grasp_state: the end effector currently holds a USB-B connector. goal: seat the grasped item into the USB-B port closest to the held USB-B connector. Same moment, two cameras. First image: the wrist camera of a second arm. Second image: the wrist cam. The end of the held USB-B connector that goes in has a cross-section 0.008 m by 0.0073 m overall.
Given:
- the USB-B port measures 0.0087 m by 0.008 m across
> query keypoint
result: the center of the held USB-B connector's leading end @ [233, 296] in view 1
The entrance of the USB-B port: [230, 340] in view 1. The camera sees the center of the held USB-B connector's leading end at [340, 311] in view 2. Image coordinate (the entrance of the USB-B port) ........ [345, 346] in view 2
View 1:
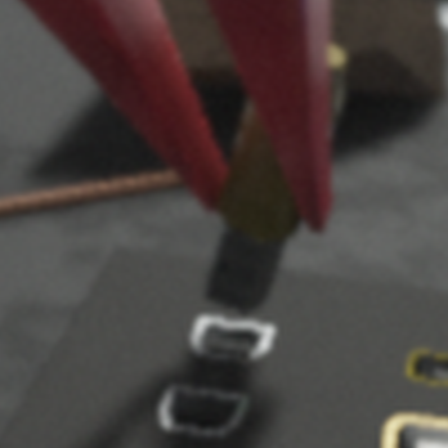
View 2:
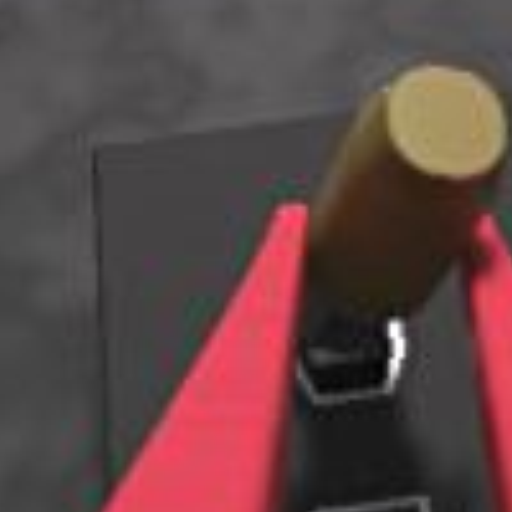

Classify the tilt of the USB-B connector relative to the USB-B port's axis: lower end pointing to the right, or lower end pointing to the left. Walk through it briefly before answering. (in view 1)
Lower end at [233, 296]
10 mm back along its center line: [253, 232]
If it were straight, that would be at [236, 228]
The difference has a component of 17.3 px to the right
At about 7.73 px/mm, that's 17.3 / 7.73 = 2.2 mm
Its rear end leans asin(2.2 / 10) = 13° that way, so its lower end points to the left
So: Left
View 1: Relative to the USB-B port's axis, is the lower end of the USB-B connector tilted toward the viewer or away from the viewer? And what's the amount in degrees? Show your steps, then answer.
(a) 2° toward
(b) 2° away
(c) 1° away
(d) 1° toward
Lower end at [233, 296]
10 mm back along its center line: [253, 232]
If it were straight, that would be at [236, 228]
The difference has a component of 1.3 px toward the viewer
At about 3.44 px/mm, that's 1.3 / 3.44 = 0.4 mm
Its rear end leans asin(0.4 / 10) = 2° that way, so its lower end points away from the viewer
So: b
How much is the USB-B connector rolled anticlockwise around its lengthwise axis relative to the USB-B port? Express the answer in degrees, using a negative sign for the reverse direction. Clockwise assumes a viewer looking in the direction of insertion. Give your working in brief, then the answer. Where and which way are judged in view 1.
Across its lower end, its midline runs from [205, 284] to [260, 307]
Matched to the USB-B port, that would run from [204, 286] to [261, 306]
So it's rolled about 8° clockwise
So: -8
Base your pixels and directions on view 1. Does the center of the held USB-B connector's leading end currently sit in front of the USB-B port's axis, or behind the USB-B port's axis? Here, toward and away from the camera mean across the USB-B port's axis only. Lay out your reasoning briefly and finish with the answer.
View 1: lower end at [233, 296], USB-B port at [230, 340]
View 2: lower end at [340, 311], USB-B port at [345, 346]
Let g be the gap along the axis, d the offset away from view 1's camera, and s the offset to the right in view 1
s ≈ 0.1 mm
In view 1 it looks 5.9 mm out along the axis: 0.86 g + 0.51 d = 5.9
In view 2 it looks 2.9 mm out along the axis: 0.3 g + 0.93 d + 0.22 s = 2.9
Solving: g = 6.2 mm, d = 1.1 mm
So: Behind
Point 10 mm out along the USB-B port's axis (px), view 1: [233, 274]
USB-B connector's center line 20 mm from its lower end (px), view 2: [392, 218]
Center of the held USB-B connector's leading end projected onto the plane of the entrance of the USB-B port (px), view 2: [342, 334]
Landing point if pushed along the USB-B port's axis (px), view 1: [231, 335]
